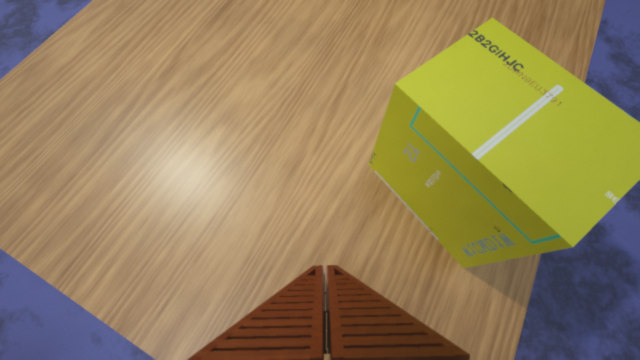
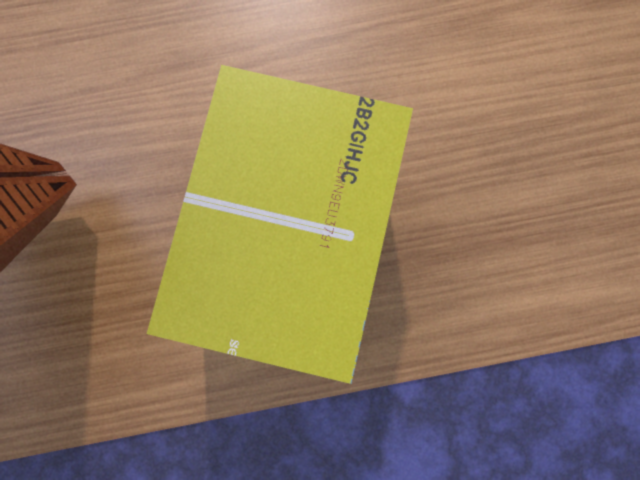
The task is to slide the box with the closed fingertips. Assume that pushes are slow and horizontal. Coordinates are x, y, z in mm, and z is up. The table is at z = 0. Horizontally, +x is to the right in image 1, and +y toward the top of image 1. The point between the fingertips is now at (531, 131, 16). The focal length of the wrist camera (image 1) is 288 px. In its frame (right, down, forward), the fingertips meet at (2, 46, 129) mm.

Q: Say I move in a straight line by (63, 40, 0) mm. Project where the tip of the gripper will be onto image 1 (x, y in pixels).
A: (451, 198)

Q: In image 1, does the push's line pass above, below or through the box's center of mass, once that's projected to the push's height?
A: Below it

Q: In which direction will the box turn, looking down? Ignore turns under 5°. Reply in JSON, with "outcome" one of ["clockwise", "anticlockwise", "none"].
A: {"outcome": "anticlockwise"}

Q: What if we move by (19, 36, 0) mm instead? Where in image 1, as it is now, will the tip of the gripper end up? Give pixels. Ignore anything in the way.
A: (364, 204)
